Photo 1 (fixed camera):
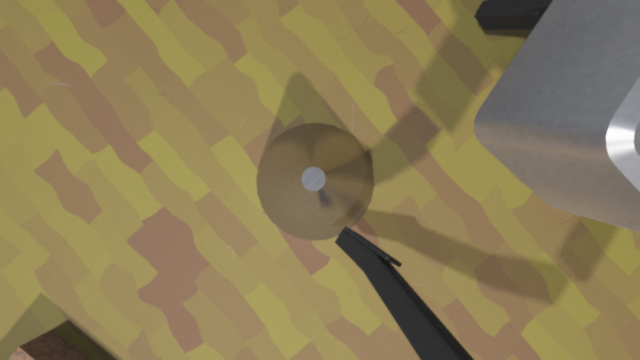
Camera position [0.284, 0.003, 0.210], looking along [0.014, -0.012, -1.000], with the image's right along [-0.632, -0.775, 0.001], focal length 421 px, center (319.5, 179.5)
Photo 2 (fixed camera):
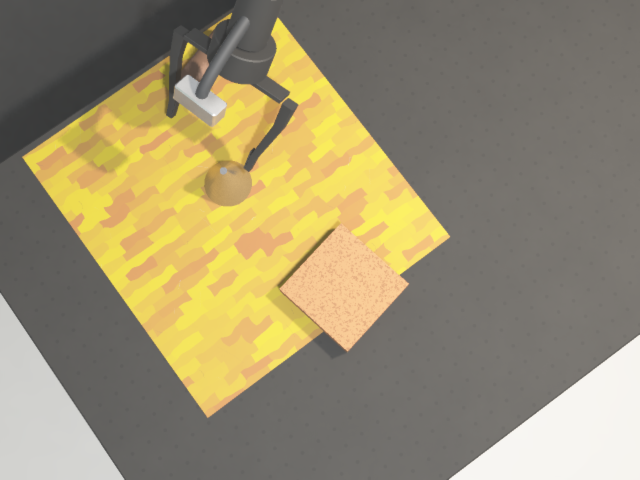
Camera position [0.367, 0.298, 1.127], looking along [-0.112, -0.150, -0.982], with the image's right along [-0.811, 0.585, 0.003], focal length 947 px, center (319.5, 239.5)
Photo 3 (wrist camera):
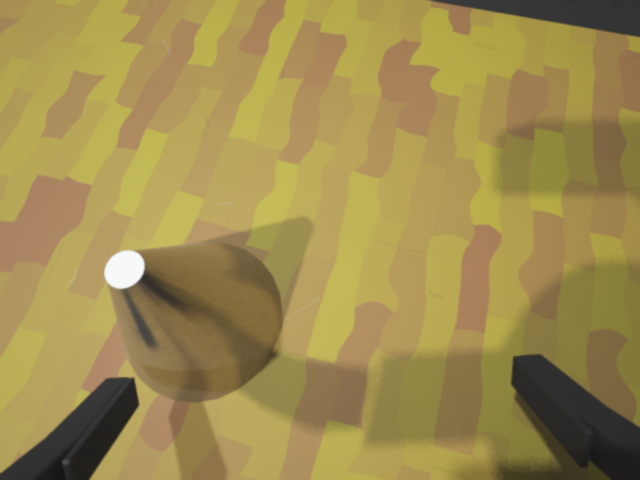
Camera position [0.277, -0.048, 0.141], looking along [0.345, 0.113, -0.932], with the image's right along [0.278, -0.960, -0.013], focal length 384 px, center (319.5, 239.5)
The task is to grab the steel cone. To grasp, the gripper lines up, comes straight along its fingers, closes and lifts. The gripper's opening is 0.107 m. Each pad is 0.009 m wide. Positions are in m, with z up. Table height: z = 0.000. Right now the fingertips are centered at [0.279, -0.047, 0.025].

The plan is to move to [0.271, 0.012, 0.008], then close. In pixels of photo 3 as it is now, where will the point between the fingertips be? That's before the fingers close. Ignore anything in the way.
[150, 353]

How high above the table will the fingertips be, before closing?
0.008 m

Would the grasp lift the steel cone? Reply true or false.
false

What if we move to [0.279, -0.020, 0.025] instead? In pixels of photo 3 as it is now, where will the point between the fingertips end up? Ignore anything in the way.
[237, 353]

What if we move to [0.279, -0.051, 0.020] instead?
[339, 385]
